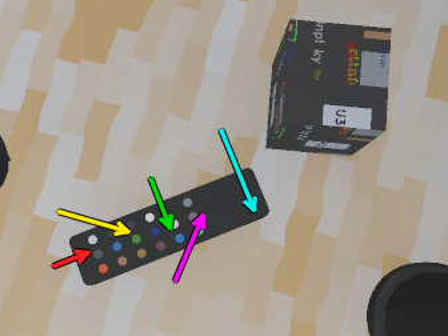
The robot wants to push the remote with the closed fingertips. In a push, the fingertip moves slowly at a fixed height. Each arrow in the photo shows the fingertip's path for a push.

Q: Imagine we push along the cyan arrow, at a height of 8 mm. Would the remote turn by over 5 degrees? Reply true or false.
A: true
